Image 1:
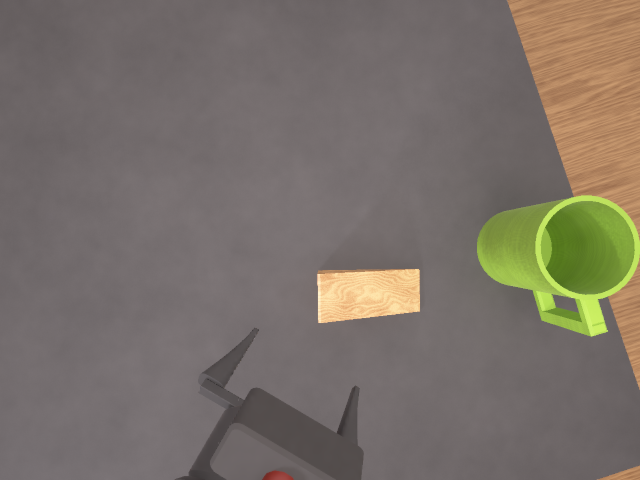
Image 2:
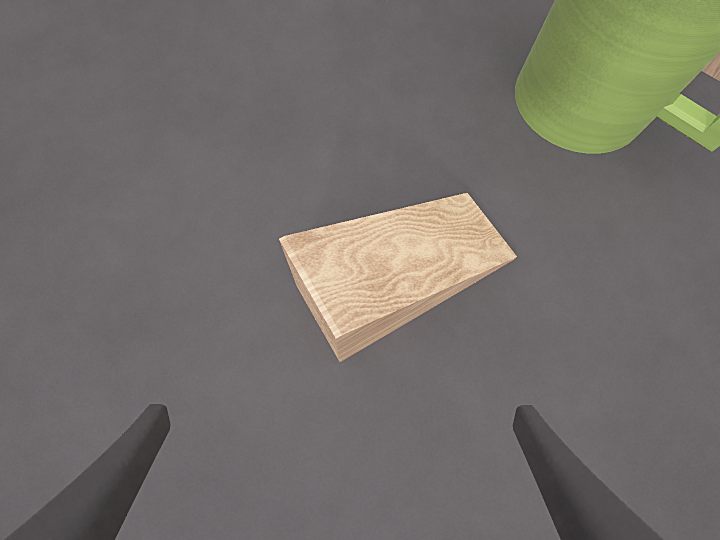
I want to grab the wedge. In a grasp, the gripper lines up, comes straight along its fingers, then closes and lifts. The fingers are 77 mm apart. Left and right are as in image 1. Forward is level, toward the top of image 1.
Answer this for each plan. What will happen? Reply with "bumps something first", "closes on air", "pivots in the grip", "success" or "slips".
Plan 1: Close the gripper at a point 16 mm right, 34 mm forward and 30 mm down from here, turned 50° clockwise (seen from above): success
